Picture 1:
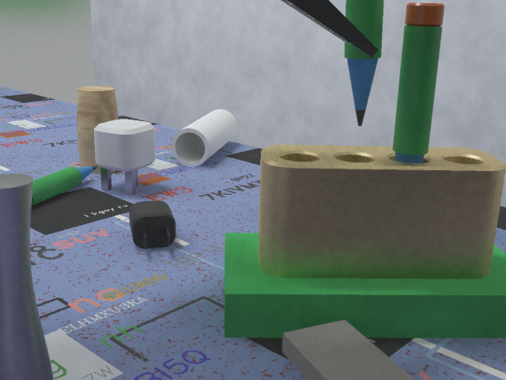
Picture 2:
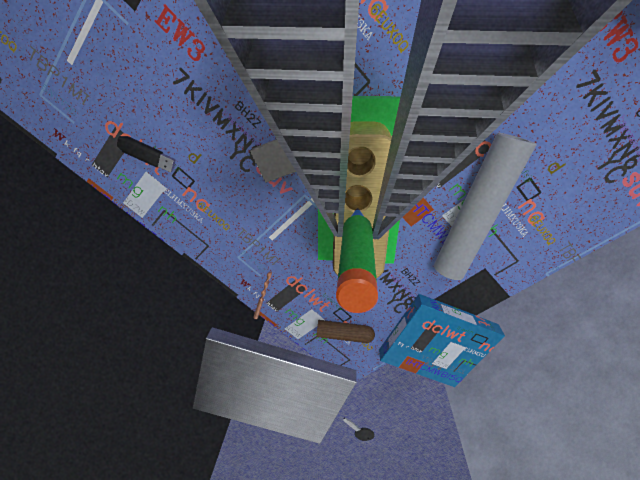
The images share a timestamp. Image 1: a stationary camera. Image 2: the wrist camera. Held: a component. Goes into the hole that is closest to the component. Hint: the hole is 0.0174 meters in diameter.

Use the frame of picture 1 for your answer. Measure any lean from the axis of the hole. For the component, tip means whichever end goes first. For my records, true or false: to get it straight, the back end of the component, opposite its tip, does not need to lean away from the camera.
False
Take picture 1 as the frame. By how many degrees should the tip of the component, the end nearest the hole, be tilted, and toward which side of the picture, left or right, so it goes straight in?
2° to the left
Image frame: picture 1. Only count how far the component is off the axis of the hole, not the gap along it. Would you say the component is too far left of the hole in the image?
No
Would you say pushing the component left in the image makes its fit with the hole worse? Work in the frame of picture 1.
No
